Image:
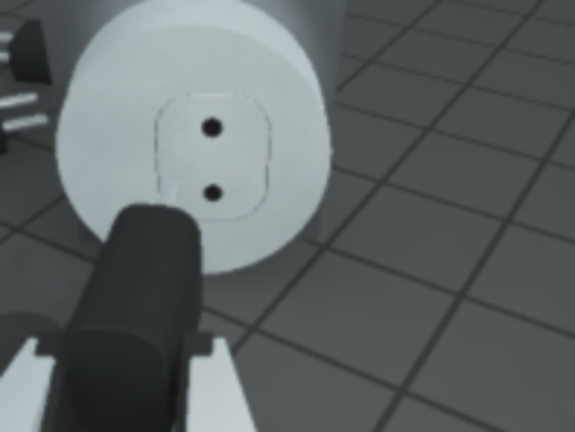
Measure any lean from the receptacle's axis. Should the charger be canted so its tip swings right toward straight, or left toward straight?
Left

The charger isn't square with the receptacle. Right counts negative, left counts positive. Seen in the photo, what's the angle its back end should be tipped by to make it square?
-9°

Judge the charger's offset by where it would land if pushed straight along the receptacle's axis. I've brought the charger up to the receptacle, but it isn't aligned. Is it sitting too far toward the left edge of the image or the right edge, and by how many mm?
The left edge, 8.5 mm

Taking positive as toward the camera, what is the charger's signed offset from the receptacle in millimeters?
+3.0 mm

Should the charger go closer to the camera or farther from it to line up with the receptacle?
Farther

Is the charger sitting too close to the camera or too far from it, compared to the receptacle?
Too close
